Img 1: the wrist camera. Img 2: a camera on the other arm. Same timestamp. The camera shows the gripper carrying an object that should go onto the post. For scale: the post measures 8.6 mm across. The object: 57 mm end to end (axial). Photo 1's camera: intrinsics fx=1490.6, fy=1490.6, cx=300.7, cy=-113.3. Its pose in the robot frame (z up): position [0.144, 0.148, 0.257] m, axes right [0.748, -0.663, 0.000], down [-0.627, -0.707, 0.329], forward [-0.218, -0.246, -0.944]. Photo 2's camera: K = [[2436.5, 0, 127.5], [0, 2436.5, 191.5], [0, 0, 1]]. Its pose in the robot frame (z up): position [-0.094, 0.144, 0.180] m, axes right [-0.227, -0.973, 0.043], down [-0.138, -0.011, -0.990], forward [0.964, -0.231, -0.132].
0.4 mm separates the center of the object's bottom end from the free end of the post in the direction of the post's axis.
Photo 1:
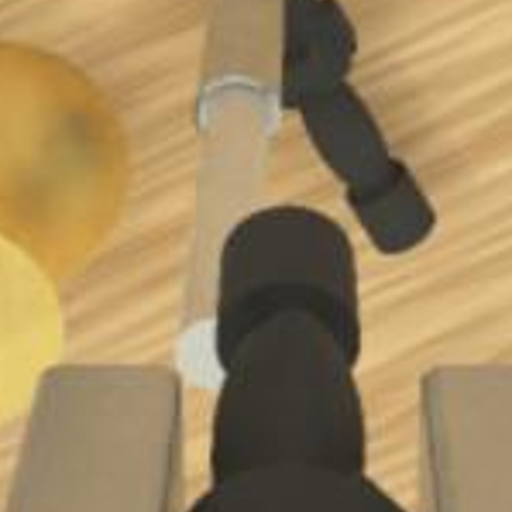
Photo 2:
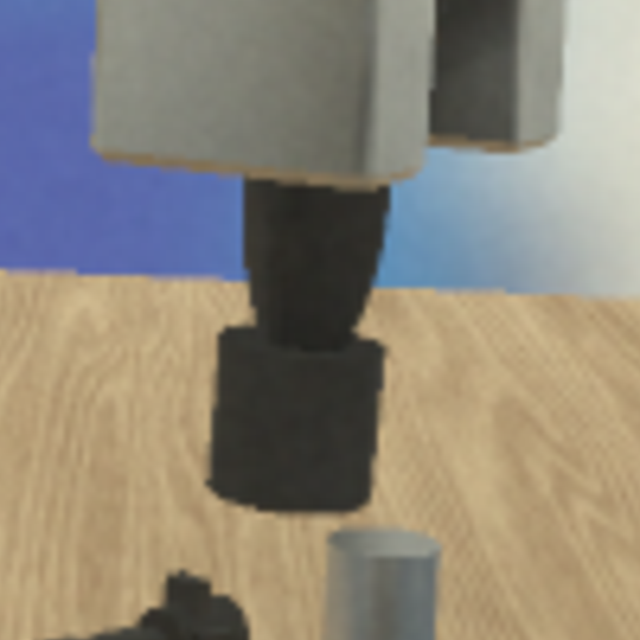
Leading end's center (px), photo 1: (287, 261)
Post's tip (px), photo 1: (216, 354)
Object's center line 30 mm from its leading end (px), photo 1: (288, 485)
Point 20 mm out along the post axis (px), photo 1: (204, 496)
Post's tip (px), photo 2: (383, 541)
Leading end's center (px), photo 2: (288, 493)
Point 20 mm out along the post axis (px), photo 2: (399, 280)
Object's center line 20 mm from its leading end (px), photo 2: (310, 248)
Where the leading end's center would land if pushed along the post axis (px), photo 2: (288, 498)
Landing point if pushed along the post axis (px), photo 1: (287, 258)
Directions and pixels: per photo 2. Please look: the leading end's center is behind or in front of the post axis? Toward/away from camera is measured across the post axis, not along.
Behind
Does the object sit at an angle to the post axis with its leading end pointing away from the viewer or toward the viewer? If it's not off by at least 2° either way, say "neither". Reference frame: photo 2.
neither
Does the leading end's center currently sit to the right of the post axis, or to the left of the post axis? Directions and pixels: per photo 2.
Left
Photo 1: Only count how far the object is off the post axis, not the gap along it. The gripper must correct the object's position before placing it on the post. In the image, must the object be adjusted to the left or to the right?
To the left
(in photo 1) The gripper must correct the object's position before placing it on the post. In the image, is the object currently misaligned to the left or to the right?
To the right
